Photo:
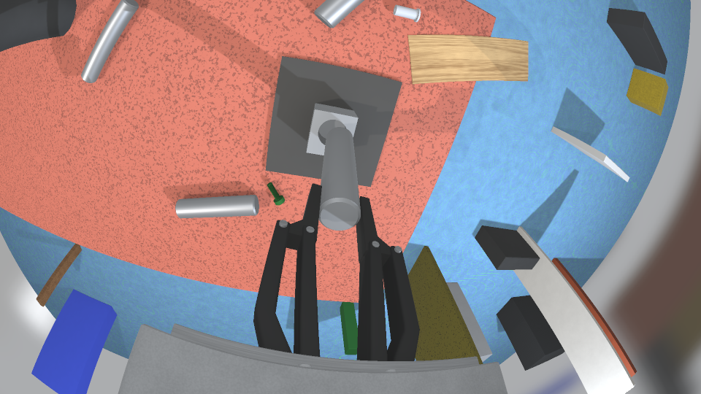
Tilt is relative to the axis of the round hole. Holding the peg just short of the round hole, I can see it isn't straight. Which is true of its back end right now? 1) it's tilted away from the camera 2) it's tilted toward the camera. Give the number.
1

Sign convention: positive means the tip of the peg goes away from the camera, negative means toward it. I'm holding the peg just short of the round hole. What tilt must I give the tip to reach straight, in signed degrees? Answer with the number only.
4

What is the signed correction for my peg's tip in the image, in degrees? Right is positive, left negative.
-5°

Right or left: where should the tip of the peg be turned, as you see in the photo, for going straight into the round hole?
left

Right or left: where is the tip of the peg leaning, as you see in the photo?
right

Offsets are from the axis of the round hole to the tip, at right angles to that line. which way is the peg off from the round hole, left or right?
right

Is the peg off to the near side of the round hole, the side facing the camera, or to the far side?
far

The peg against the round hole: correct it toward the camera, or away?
toward the camera

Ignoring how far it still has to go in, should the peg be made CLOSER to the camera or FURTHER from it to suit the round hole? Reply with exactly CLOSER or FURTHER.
CLOSER
